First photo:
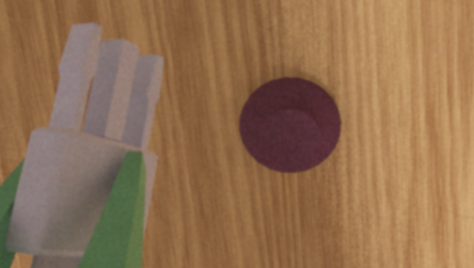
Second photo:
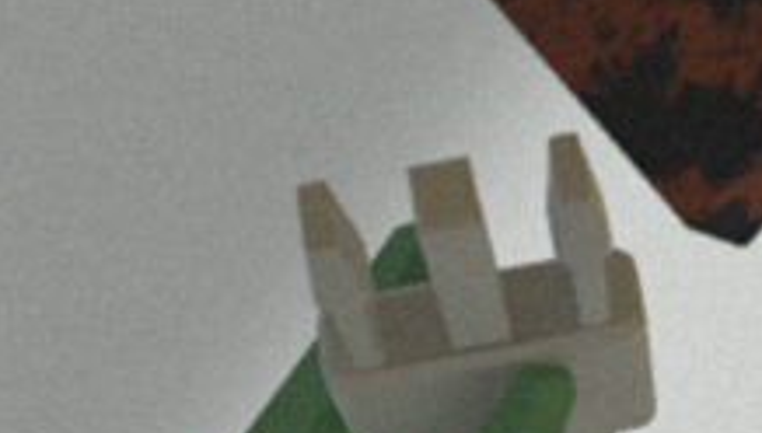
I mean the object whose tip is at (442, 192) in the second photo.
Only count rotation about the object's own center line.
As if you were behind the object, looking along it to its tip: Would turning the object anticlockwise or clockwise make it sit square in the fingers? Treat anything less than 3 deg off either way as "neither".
clockwise
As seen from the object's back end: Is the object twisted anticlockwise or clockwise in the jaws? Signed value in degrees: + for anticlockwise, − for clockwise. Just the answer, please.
25.4
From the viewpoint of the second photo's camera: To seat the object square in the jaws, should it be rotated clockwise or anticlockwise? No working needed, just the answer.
anticlockwise
